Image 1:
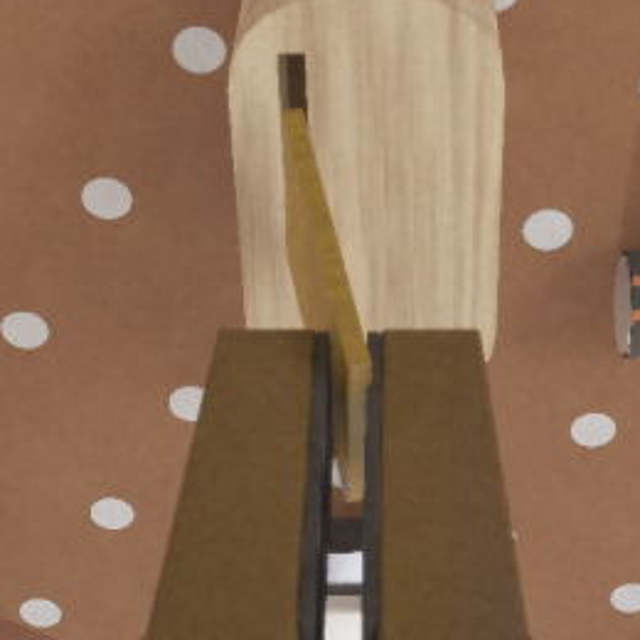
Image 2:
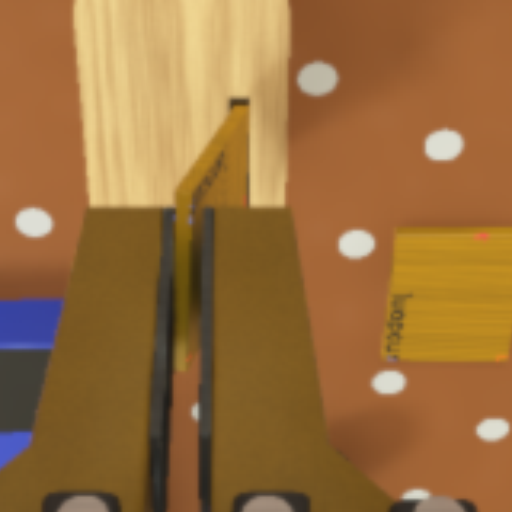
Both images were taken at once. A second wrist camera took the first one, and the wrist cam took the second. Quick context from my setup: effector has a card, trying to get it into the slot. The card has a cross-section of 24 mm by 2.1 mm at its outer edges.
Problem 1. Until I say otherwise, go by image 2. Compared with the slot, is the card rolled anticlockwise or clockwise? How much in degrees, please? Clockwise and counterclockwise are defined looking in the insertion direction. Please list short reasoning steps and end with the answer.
Across its leading end, its midline runs from (232, 182) to (247, 184)
Matched to the slot, that would run from (232, 182) to (247, 184)
So it's rolled about 0°
Answer: 0°
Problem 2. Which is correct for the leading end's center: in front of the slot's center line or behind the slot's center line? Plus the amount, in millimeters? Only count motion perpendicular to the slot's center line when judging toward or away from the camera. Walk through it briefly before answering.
Image 2: leading end at (239, 183), slot at (239, 167)
Image 1: leading end at (293, 185), slot at (295, 151)
Let g be the gap along the axis, d the offset away from image 2's camera, and s the offset to the right in image 2
s ≈ 0.0 mm
In image 2 it looks 2.3 mm out along the axis: 0.61 g + 0.79 d = 2.3
In image 1 it looks 3.6 mm out along the axis: 0.55 g - 0.83 d + 0.12 s = 3.6
Solving: g = 5.1 mm, d = -1.0 mm
Answer: 1.0 mm in front
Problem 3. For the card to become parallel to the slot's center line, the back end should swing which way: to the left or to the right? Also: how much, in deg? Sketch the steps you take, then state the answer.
Leading end at (239, 183)
30 mm back along its center line: (185, 276)
If it were straight, that would be at (242, 334)
The difference has a component of 55.6 px to the left
At about 8.17 px/mm, that's 55.6 / 8.17 = 6.8 mm
Its back end leans asin(6.8 / 30) = 13° that way, so its leading end points to the right
Answer: 13° right
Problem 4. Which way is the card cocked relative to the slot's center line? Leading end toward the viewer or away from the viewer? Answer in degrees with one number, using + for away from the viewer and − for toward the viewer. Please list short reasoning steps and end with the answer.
Leading end at (239, 183)
30 mm back along its center line: (185, 276)
If it were straight, that would be at (242, 334)
The difference has a component of 48.0 px toward the viewer
At about 6.0 px/mm, that's 48.0 / 6.0 = 8.0 mm
Its back end leans asin(8.0 / 30) = 15° that way, so its leading end points away from the viewer
Answer: 15
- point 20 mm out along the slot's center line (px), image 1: (284, 261)
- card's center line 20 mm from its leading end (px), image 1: (331, 335)
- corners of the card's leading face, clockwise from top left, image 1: (281, 109), (301, 106), (304, 252), (286, 255)
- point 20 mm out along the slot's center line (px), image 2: (241, 258)
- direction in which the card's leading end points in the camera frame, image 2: [0.23, -0.28, 0.93]
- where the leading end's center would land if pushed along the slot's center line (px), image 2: (239, 162)
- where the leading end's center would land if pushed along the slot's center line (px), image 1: (296, 159)
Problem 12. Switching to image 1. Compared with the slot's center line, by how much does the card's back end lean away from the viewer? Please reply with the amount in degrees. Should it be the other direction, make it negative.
14
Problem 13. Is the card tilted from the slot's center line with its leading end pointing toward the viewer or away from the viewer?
toward
